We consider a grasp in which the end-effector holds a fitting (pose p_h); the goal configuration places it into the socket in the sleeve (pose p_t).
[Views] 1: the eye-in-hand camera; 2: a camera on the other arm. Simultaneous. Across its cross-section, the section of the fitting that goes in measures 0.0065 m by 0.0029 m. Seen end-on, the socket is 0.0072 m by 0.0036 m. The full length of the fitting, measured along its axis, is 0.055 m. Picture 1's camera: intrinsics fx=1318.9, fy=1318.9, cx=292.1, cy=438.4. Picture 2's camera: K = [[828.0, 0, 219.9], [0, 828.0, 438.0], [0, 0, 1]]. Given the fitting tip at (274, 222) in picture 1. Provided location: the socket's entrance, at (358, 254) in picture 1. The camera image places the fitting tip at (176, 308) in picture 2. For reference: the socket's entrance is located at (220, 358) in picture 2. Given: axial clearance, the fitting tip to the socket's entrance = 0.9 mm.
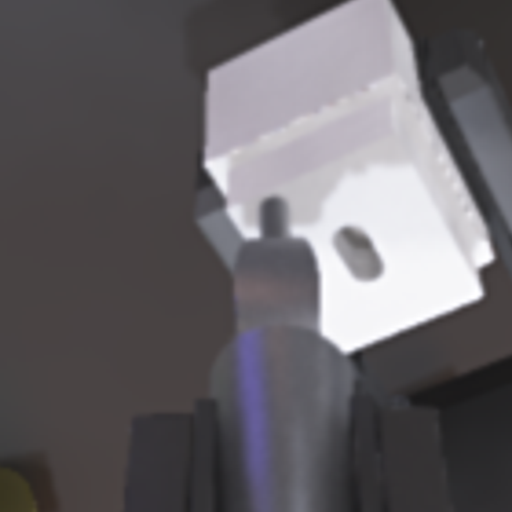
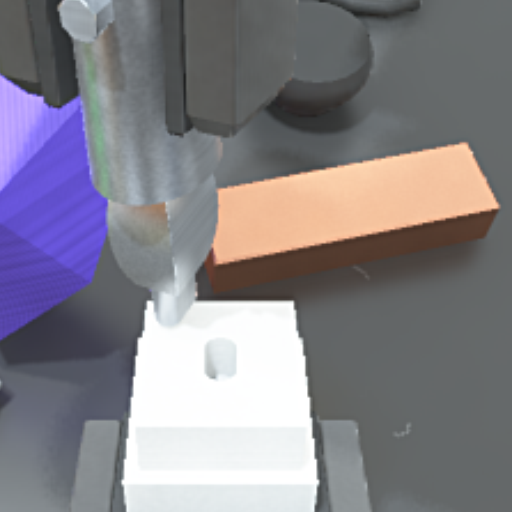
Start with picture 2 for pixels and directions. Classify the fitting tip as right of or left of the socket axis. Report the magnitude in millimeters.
Left, 4.6 mm
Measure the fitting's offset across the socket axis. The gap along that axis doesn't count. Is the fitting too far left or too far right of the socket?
left
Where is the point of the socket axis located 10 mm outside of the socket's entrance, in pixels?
(220, 278)
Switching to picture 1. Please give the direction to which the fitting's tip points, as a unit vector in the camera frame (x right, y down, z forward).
[-0.04, -0.79, 0.61]
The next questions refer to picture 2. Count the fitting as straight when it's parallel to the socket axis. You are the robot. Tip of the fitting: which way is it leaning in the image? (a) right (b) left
a
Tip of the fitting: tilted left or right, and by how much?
Right by 4°
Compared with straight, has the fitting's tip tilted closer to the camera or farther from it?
Farther from the camera.
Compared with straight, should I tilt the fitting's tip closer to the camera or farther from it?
Closer to the camera.
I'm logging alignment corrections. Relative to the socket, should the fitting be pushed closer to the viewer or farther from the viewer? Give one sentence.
It should be pushed closer to the viewer.
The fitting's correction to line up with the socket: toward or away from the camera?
Toward
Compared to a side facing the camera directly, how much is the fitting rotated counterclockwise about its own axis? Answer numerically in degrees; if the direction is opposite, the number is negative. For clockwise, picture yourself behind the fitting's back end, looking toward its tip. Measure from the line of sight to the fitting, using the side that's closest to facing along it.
-34
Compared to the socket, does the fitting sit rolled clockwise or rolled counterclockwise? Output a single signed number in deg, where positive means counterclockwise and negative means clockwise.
-27
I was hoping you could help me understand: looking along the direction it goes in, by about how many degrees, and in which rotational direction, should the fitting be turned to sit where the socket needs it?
27° counterclockwise
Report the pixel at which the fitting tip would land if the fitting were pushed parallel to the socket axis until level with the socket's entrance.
(177, 315)
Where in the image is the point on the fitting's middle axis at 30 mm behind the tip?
(140, 42)
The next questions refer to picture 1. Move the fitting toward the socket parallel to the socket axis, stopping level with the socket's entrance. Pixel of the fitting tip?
(274, 215)
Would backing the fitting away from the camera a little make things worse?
No
